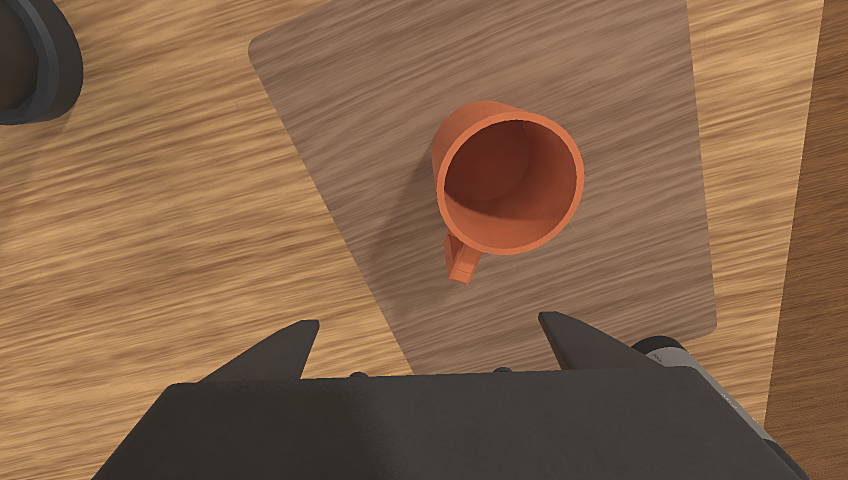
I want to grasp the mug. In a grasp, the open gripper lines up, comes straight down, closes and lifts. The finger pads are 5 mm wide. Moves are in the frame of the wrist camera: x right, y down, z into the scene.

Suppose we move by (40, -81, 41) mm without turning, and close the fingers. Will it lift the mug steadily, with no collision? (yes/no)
no
